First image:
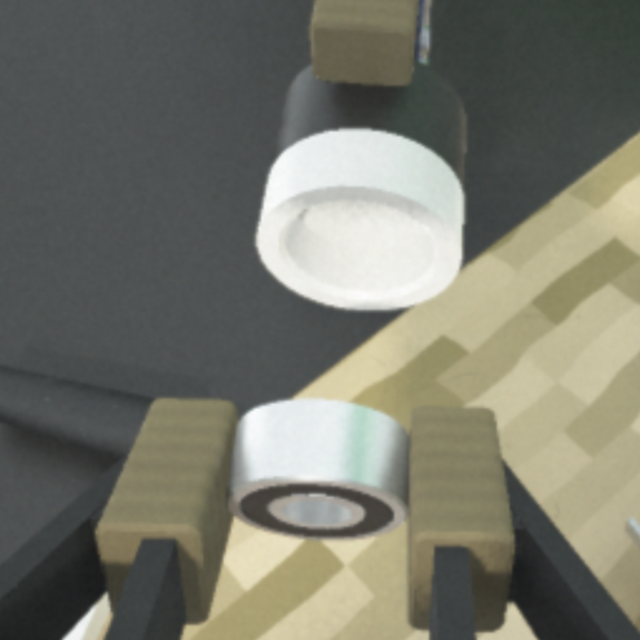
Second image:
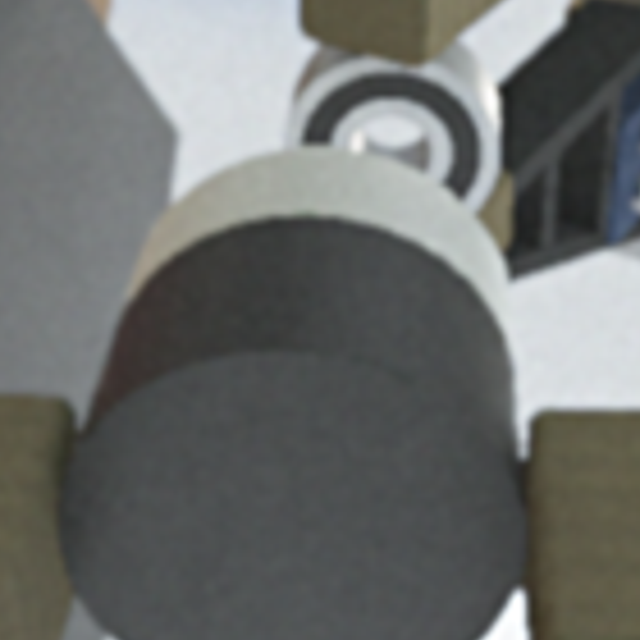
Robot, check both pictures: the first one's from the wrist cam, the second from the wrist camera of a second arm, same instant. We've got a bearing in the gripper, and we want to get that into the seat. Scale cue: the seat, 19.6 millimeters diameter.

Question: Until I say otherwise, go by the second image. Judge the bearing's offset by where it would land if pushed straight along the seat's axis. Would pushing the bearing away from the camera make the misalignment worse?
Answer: Yes
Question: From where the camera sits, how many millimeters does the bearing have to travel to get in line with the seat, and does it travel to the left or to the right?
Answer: 4.1 mm, to the left
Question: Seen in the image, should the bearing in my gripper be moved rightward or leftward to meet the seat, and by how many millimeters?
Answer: Leftward, 4.1 mm
